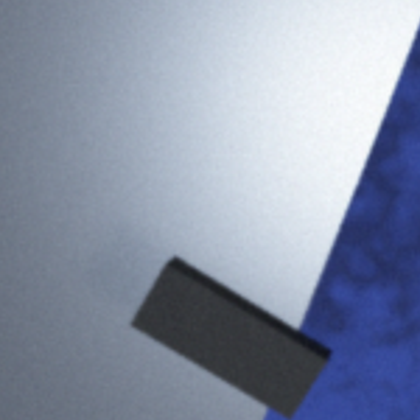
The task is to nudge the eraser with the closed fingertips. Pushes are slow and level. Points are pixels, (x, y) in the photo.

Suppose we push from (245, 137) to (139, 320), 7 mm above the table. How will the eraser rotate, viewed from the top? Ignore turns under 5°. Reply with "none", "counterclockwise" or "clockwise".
counterclockwise

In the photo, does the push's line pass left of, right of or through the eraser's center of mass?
Left of it

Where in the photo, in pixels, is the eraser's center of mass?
(233, 338)

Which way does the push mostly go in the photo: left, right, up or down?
down
